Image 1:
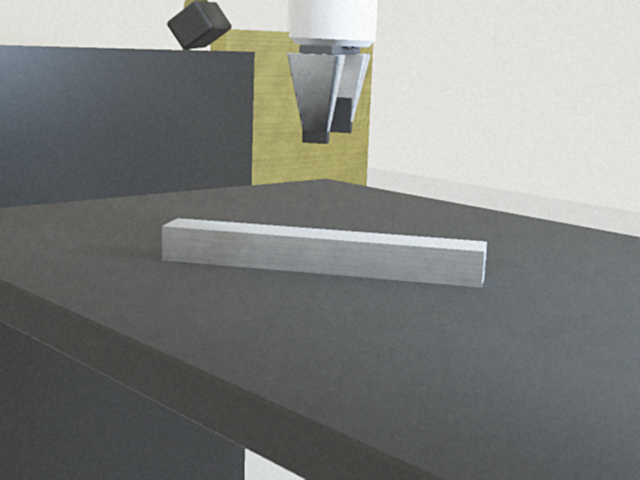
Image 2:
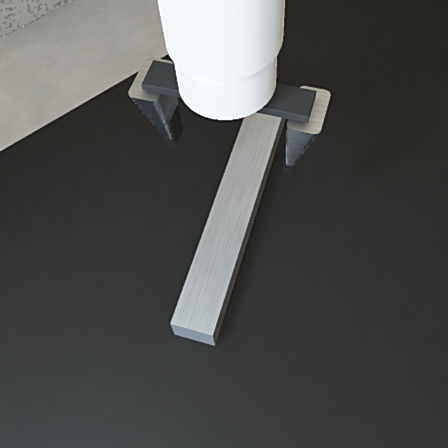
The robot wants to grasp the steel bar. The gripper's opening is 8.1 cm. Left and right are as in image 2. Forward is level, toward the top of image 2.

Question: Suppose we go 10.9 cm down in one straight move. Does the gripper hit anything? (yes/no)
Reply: yes
